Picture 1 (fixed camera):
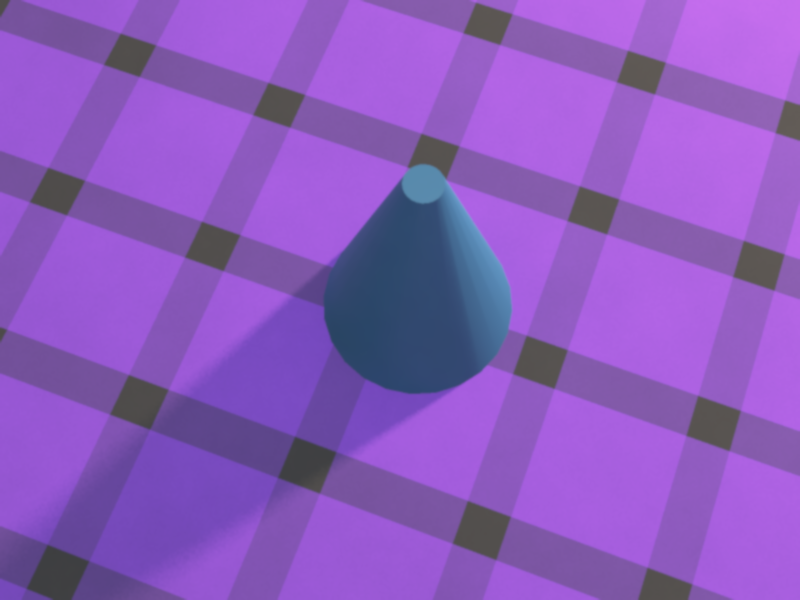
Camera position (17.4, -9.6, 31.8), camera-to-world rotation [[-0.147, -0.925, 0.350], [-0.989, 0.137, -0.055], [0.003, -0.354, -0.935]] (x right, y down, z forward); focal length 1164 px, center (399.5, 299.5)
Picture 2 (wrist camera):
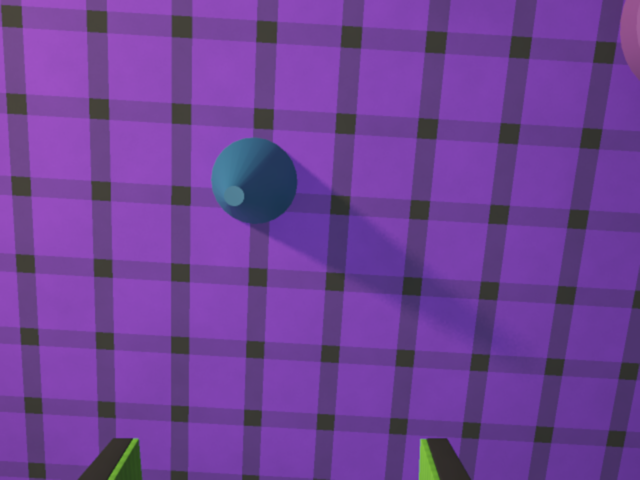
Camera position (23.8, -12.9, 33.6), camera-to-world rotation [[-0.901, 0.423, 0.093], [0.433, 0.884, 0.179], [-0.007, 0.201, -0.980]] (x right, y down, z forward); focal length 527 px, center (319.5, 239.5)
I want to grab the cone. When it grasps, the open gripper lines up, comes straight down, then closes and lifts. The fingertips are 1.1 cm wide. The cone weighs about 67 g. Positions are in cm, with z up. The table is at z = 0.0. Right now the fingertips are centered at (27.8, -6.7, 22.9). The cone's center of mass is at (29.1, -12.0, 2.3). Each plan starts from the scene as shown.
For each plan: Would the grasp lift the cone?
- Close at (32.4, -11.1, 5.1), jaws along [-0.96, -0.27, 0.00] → No.
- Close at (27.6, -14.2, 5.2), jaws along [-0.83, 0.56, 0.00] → No.
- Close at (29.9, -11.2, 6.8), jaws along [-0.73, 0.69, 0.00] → No.
